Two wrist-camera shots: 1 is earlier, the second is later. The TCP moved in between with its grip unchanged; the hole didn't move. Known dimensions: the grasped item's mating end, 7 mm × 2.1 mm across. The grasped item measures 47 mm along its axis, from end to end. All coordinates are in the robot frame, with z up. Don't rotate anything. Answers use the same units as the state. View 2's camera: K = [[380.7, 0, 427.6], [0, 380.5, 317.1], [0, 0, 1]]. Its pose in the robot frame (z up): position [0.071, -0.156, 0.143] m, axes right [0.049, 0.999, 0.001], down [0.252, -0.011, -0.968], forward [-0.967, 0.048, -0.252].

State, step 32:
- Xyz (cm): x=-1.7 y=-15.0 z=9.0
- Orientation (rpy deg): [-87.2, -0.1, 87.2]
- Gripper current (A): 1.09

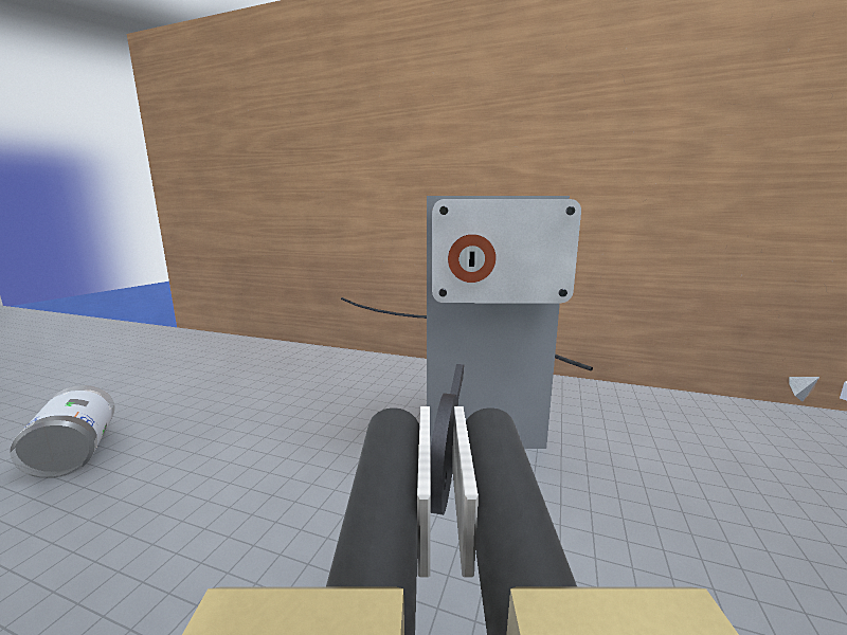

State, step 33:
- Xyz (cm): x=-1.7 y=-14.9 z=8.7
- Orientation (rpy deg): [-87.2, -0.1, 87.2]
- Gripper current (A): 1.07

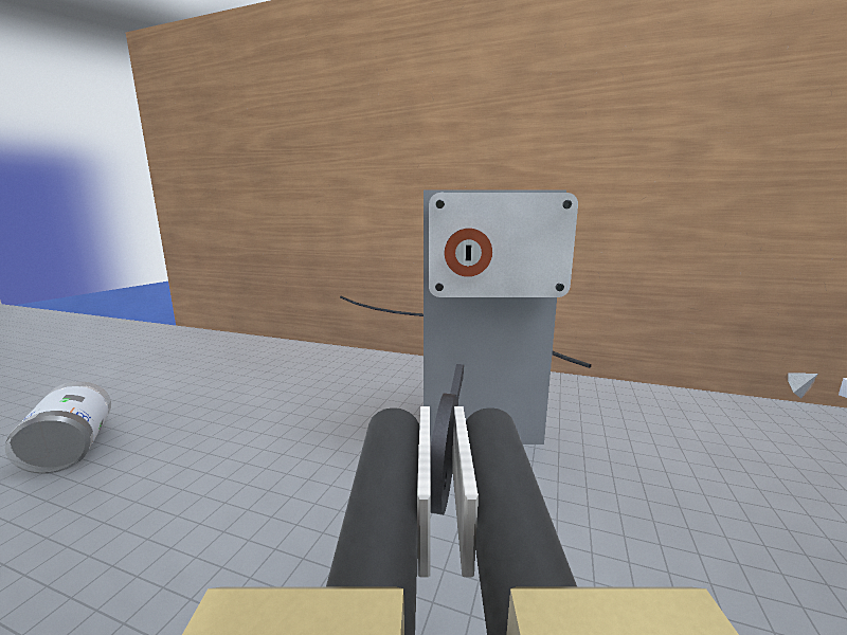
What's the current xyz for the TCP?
x=-1.7 y=-14.9 z=8.7

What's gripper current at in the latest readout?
1.07 A

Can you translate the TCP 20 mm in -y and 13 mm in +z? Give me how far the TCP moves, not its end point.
x=0.0 y=-2.0 z=1.3

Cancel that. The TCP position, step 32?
x=-1.7 y=-15.0 z=9.0
